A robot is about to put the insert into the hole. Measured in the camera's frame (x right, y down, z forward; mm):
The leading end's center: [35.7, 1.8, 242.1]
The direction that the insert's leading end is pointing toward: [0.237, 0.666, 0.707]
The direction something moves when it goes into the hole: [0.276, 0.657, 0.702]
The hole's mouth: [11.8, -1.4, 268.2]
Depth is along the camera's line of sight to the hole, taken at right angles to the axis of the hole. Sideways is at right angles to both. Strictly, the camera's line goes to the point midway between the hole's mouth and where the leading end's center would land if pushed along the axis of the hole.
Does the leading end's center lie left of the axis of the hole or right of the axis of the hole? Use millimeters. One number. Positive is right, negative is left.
+24

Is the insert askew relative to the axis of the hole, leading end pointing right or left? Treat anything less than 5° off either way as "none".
none

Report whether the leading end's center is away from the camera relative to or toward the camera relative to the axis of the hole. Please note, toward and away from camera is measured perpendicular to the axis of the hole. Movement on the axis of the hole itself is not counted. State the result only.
toward
